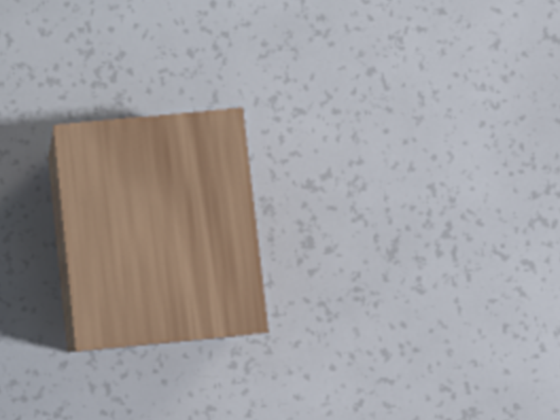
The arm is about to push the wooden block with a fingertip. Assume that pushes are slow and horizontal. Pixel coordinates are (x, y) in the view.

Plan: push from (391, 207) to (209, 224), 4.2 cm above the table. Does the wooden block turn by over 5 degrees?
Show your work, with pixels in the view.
In the view, it goes mostly left.
The center of mass is at (149, 238). Projected to the push's height, it's at (157, 230).
The push's line passes through the center of mass.
Pushing left, through the center of mass, slides it with almost no turn.
Answer: No
